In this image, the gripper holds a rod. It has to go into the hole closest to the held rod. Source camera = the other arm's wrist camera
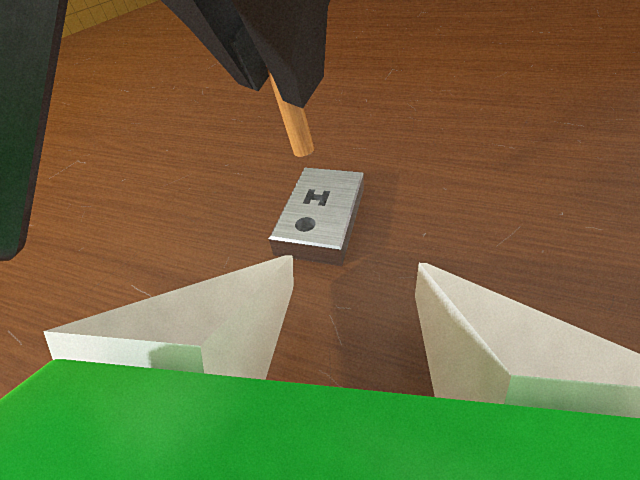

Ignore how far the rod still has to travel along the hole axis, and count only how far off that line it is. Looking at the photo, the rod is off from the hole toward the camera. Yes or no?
Yes

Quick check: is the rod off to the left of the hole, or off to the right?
It's off to the right.

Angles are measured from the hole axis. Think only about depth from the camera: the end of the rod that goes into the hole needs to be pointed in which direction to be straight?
Away from the camera

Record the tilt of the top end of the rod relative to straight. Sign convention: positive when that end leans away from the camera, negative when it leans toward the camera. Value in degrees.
5°

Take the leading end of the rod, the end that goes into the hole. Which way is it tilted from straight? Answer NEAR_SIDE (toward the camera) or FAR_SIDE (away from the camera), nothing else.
NEAR_SIDE

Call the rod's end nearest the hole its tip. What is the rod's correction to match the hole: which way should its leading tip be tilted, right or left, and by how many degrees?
Left, 8 degrees

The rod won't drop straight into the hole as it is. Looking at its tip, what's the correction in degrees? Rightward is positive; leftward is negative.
-8°
